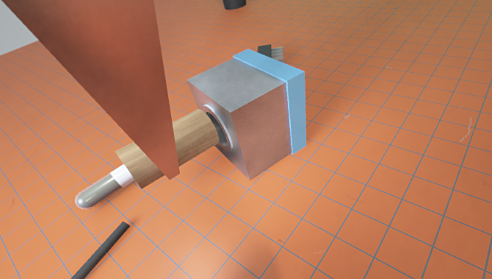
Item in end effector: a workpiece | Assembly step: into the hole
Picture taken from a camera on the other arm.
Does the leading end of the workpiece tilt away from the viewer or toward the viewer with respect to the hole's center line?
Away
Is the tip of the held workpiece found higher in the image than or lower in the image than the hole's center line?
Higher
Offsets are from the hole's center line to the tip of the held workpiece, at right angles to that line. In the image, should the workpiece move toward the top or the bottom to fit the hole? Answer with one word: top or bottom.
bottom
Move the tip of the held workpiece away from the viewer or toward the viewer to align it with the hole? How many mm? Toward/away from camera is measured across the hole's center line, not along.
Unclear from this view: probably between 4.0 mm toward and 7.0 mm away. I'd look again from closer, or from another side.
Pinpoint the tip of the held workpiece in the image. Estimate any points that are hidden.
x=207, y=127
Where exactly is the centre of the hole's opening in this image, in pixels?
x=216, y=129
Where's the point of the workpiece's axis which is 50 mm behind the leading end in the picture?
x=129, y=170
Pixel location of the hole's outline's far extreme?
x=212, y=131
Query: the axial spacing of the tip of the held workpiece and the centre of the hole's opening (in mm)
4.7 mm
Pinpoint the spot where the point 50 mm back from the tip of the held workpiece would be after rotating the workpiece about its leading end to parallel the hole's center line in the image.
x=129, y=170
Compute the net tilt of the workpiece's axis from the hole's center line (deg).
5°
